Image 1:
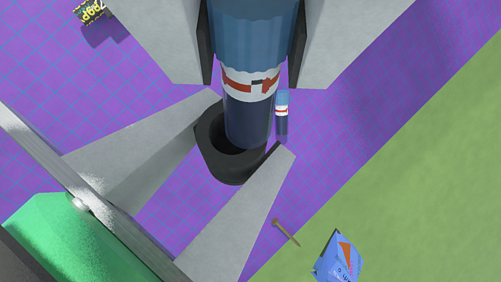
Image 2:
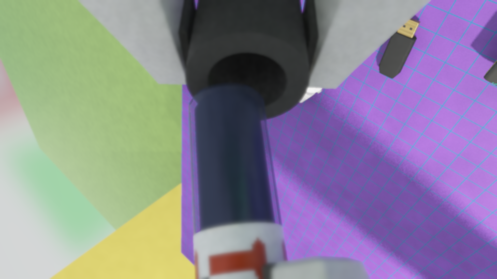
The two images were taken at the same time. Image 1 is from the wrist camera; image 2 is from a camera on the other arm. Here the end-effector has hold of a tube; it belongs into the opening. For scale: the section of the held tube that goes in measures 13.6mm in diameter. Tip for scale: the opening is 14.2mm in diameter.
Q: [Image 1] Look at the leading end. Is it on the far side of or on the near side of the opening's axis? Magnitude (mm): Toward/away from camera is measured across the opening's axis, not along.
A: Near side, 0.4 mm
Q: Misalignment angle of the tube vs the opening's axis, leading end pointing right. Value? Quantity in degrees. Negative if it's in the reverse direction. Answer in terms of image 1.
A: -1
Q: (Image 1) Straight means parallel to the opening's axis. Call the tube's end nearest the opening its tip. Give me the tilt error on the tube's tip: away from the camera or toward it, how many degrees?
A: Toward the camera, 13°
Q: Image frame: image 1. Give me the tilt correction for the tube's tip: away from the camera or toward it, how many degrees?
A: Away from the camera, 13°
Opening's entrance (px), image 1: (232, 132)
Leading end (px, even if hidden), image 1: (248, 130)
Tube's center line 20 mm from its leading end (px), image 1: (249, 88)
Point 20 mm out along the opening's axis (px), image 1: (228, 106)
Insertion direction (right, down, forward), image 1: [-0.01, 0.30, 0.95]
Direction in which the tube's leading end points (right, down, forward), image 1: [-0.02, 0.50, 0.86]
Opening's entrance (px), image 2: (247, 83)
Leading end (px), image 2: (226, 102)
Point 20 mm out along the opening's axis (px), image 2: (244, 183)
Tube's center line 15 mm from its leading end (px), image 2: (233, 180)
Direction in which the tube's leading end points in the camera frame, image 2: [-0.11, -0.90, 0.42]
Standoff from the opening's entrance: 1.9 mm
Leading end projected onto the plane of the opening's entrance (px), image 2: (226, 94)
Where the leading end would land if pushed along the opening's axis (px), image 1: (248, 132)
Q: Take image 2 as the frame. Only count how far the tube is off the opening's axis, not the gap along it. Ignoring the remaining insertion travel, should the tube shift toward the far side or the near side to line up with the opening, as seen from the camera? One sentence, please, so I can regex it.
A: It should shift toward the near side.
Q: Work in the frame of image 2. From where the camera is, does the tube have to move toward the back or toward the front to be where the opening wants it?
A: front
